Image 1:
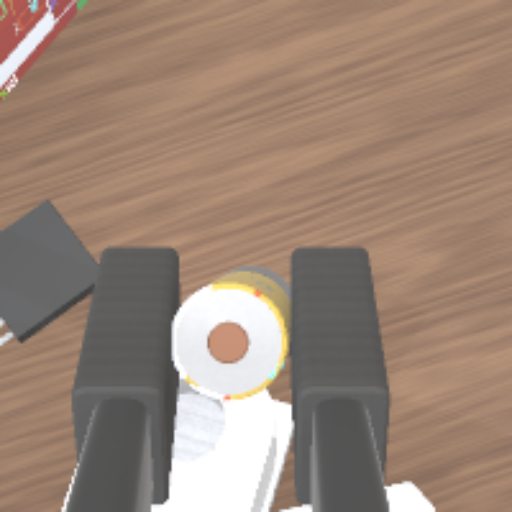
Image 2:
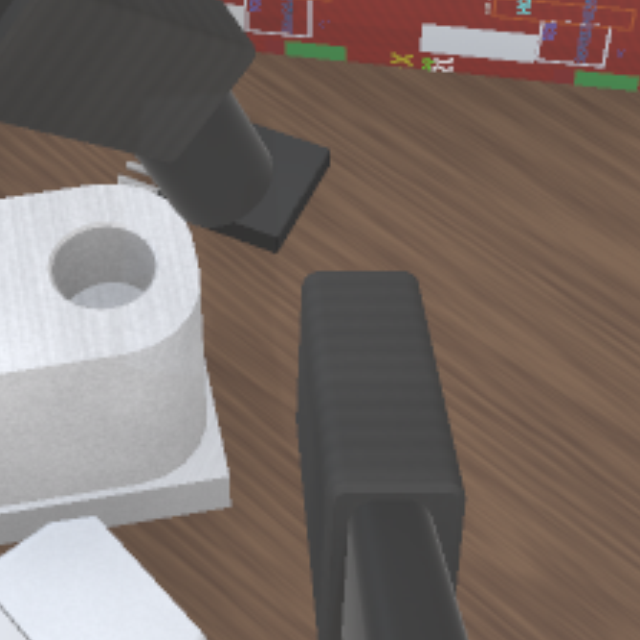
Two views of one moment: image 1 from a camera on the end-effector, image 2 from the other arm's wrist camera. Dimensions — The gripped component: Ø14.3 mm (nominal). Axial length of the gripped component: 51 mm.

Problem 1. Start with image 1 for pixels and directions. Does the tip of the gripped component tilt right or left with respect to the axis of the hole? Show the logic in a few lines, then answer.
Tip at (252, 310)
50 mm back along its center line: (228, 342)
If it were straight, that would be at (239, 196)
The difference has a component of 11.1 px left
At about 8.27 px/mm, that's 11.1 / 8.27 = 1.3 mm
Its rear end leans asin(1.3 / 50) = 1° that way, so its tip points right
So: right
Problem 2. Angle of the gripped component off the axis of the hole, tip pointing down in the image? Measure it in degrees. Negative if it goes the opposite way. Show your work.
Tip at (252, 310)
50 mm back along its center line: (228, 342)
If it were straight, that would be at (239, 196)
The difference has a component of 137.7 px down in the image
At about 7.87 px/mm, that's 137.7 / 7.87 = 17.5 mm
Its rear end leans asin(17.5 / 50) = 20° that way, so its tip points up in the image
So: -20
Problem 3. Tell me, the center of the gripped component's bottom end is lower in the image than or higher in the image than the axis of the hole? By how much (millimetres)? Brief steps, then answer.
Tip at (252, 310), hole at (182, 418)
Gap along the axis ≈ 23.9 mm
Pushed straight in, it lands at (256, 347)
Its miss has a component of 70.8 px up in the image
Scale that way ≈ 5.51 px/mm
Offset = 70.8 / 5.51 = 12.8 mm
So: higher, 12.8 mm
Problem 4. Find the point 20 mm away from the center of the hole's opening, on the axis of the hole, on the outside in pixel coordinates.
(172, 394)
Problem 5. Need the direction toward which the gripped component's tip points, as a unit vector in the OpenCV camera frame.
[0.05, -0.07, 1.00]
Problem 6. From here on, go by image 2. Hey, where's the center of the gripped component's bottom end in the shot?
(221, 180)
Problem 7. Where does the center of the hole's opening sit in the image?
(103, 264)
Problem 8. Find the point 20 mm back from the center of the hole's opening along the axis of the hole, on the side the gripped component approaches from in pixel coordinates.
(92, 170)
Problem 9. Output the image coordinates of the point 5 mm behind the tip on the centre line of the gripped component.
(207, 160)
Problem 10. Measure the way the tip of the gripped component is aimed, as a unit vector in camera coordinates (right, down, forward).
[0.37, 0.44, 0.82]
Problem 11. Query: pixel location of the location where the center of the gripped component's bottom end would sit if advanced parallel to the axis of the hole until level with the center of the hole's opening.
(225, 294)
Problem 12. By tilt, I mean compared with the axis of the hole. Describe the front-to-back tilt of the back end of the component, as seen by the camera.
Leaning toward the camera
